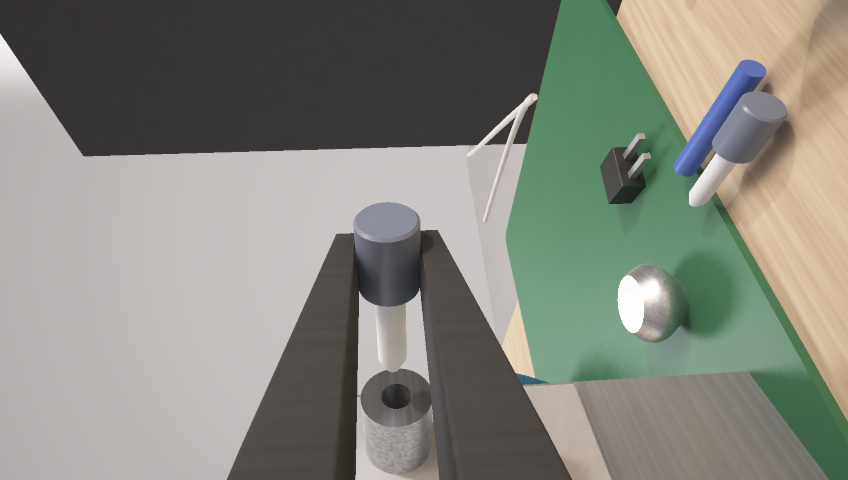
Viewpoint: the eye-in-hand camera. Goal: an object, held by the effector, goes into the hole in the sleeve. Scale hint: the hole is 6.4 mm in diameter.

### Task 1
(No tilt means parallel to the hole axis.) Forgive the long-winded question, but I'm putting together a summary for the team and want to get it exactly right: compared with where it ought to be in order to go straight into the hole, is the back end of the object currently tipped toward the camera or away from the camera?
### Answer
Toward
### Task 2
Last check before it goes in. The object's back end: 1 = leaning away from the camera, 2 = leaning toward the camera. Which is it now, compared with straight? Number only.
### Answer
2
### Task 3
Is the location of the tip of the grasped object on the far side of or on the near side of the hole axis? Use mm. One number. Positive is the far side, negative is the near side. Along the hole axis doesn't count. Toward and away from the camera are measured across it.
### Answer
1
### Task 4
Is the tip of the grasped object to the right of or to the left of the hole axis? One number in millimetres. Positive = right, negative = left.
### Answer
-1
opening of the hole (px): (396, 396)
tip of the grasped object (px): (393, 367)
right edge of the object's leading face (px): (399, 366)
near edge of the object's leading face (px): (393, 372)
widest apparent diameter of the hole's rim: 31 px
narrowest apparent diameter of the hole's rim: 25 px
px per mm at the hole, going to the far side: 3.9
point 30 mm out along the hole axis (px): (392, 285)
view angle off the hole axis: 39 degrees
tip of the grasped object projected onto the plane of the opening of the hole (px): (394, 394)
